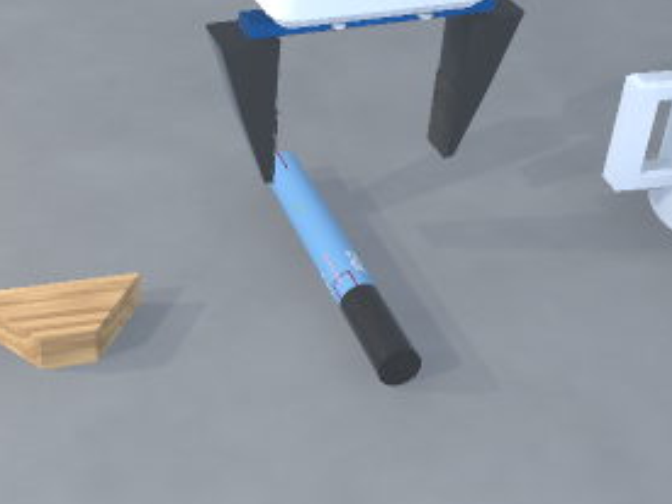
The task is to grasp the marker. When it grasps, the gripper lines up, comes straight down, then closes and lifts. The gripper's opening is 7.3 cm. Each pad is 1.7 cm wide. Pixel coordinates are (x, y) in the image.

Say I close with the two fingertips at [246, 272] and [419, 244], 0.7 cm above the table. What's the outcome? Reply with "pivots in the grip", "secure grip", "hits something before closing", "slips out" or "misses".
secure grip
